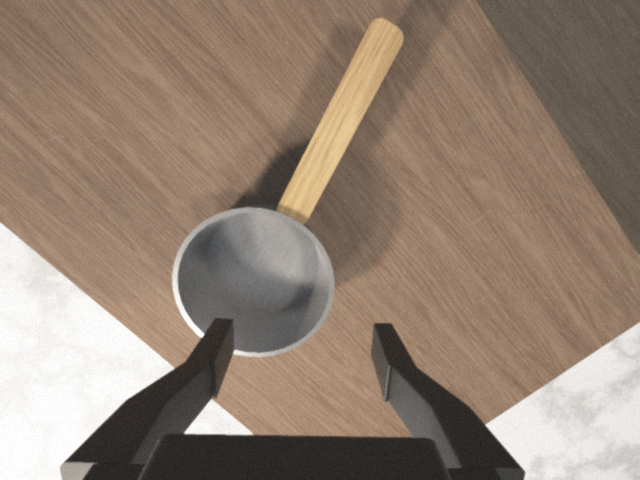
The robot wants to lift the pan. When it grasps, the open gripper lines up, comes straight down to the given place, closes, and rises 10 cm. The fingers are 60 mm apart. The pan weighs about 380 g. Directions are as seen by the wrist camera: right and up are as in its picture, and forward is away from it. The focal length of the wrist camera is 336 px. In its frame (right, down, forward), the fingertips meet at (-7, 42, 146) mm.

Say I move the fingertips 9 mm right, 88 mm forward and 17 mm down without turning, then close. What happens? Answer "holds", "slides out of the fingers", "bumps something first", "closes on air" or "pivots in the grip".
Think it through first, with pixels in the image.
Open fingertips: (279, 324) and (365, 326)
Their height above the table: 60 mm
Way in: clear.
Between the pads: nothing. They close 10 mm short of it.
Answer: closes on air
